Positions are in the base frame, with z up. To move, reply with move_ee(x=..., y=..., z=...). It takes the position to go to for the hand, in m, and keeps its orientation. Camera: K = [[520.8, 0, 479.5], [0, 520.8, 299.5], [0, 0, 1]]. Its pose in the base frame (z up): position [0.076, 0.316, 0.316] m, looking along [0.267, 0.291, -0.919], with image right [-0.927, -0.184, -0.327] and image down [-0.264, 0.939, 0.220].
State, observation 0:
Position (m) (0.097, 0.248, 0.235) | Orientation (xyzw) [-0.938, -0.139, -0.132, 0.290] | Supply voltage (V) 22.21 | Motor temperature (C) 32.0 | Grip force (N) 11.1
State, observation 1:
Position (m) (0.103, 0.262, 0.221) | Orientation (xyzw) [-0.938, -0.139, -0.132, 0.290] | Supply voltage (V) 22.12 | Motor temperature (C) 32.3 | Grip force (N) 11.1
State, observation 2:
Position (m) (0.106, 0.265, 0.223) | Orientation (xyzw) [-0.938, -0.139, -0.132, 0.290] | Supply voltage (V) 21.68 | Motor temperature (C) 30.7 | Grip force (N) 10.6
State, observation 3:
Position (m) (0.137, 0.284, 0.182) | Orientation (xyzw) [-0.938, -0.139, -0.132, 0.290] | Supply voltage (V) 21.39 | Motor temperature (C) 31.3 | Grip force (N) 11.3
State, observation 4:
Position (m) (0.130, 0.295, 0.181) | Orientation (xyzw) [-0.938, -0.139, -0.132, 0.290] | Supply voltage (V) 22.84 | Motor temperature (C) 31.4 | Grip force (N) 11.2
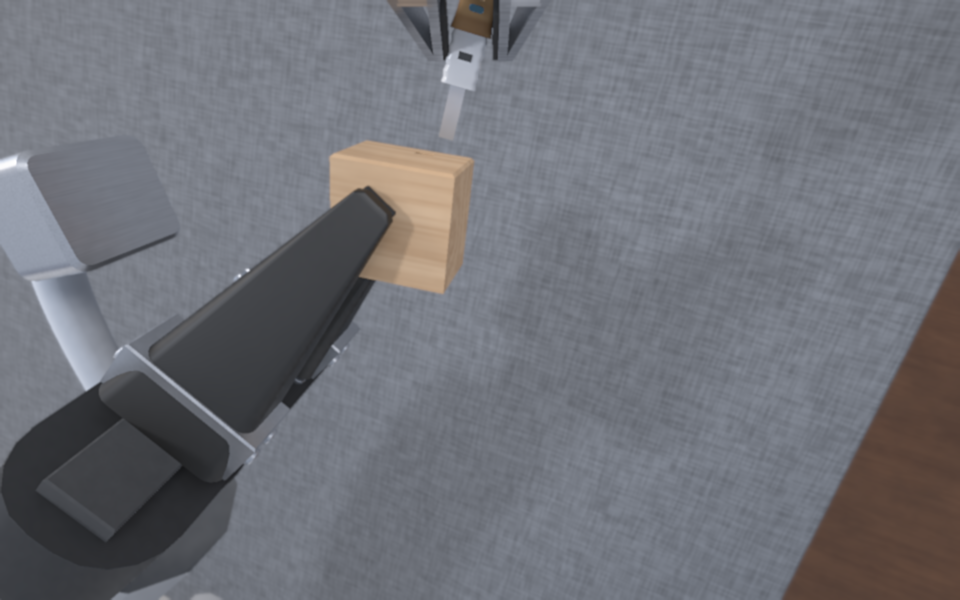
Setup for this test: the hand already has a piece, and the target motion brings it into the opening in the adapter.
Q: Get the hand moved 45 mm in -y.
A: move_ee(x=0.130, y=0.250, z=0.181)
